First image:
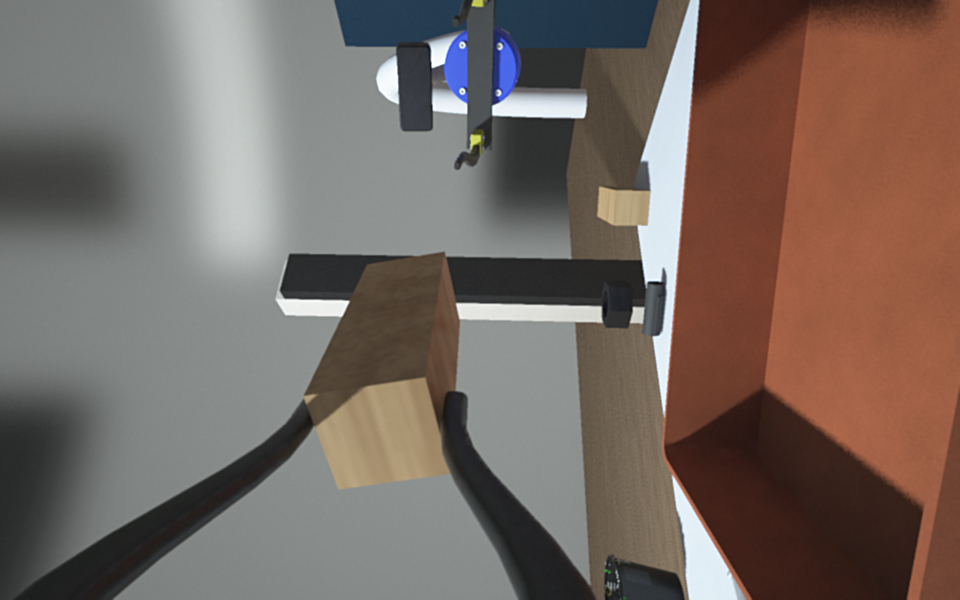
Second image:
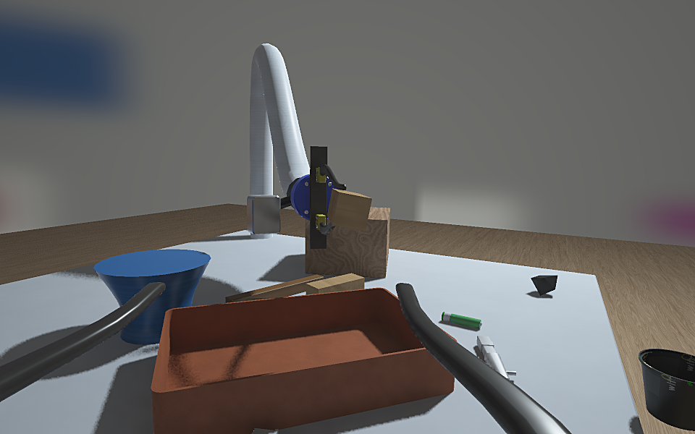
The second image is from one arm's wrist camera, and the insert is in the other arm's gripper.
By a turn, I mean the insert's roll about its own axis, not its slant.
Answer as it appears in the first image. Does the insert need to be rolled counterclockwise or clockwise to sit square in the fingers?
clockwise

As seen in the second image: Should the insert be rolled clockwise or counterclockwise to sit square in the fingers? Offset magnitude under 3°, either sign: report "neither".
counterclockwise

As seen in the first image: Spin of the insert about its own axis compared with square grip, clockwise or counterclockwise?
counterclockwise

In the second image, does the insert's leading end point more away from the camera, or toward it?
toward
